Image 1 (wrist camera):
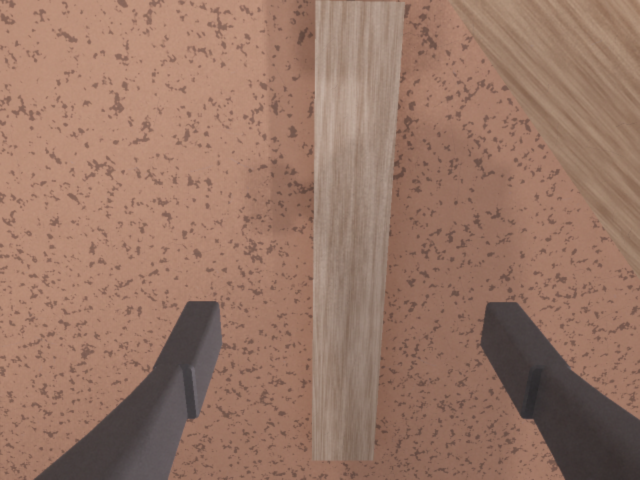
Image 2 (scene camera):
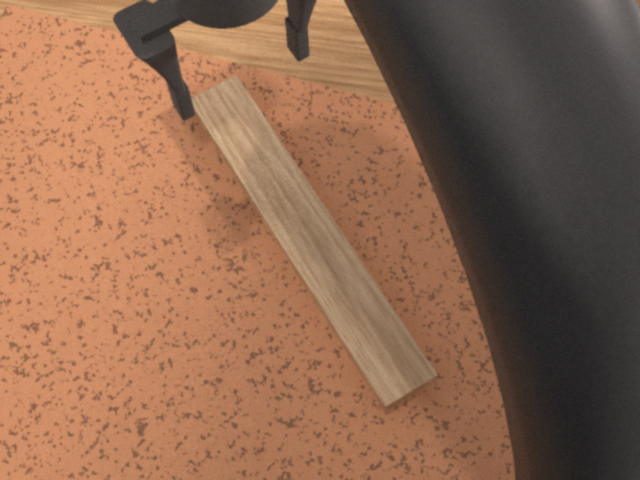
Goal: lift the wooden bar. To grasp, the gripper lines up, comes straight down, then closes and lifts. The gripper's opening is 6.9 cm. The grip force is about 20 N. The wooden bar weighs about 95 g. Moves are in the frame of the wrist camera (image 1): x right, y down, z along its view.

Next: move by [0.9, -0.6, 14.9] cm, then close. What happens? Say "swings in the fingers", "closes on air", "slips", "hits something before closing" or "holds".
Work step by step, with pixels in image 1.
Open fingertips: [290, 267] and [409, 268]
Their height above the table: 0.6 cm
Way in: clear.
The fingers overlap it by 0.8 cm from their tips.
Width at the pads: 4.0 cm
Once gripped, the pads press on it head-on.
Weight: about 95 g
Center of mass: [349, 268], 0.2 cm horizontally from the middle of where it's gripped
The pads can hold that.
Answer: holds

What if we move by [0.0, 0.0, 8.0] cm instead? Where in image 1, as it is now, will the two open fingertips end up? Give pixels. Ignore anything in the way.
[259, 290] and [419, 291]

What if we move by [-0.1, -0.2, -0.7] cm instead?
[211, 320] and [489, 320]

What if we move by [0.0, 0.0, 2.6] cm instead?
[238, 309] and [454, 309]

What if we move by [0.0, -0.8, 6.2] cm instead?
[253, 274] and [428, 275]
